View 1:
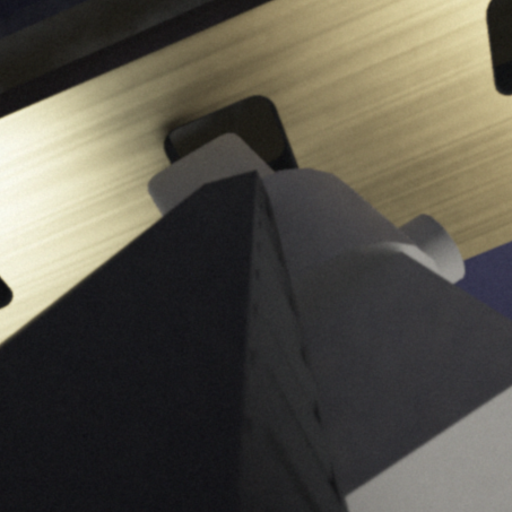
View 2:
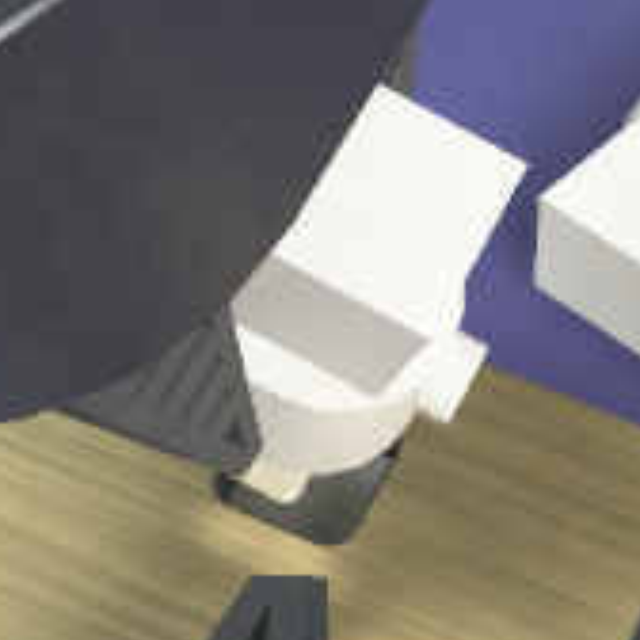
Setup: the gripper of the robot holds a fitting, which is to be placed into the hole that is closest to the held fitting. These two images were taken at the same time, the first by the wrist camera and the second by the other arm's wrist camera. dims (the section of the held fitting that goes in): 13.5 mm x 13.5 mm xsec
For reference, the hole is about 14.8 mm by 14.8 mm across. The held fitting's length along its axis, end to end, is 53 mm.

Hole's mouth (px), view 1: (234, 160)
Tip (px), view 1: (207, 192)
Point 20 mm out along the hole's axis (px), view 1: (263, 250)
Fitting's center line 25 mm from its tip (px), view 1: (293, 299)
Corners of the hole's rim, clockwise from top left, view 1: (160, 137), (266, 92), (300, 181), (205, 221)
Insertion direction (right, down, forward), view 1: [-0.22, -0.65, 0.73]
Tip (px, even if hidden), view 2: (263, 423)
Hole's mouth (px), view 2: (307, 461)
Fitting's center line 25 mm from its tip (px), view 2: (303, 322)
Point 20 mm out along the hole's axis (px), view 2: (298, 361)
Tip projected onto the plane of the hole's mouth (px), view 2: (266, 444)
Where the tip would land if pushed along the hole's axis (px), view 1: (202, 174)
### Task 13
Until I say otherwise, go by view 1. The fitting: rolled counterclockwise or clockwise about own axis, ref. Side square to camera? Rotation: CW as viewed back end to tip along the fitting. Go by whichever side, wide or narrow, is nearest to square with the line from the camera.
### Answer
Clockwise
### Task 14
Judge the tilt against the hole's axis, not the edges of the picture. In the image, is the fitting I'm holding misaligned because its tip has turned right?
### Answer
No
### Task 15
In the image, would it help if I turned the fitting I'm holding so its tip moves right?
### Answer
Yes
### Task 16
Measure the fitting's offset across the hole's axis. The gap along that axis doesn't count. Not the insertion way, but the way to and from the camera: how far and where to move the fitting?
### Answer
0.8 mm closer to the camera
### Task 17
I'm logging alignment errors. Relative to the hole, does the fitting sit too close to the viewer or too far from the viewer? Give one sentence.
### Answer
It sits too far from the viewer.
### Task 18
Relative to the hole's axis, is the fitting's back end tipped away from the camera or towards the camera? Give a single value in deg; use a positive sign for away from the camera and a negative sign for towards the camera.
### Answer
-1
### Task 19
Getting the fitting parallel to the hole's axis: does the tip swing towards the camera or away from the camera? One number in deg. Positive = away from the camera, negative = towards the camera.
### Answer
-1
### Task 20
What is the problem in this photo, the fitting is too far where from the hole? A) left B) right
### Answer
A
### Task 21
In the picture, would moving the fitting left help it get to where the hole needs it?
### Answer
No
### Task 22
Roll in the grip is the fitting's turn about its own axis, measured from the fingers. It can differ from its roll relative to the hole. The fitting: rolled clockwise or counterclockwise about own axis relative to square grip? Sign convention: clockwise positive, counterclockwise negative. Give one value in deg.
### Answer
0
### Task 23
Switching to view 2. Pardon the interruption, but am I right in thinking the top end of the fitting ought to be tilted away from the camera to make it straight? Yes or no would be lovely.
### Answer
Yes
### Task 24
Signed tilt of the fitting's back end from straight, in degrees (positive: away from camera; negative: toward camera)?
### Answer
-9°
